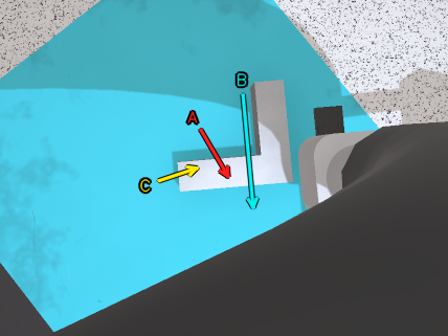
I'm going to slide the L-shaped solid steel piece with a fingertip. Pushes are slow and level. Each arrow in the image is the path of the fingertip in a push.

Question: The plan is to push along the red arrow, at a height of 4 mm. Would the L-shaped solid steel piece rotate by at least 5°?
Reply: Yes
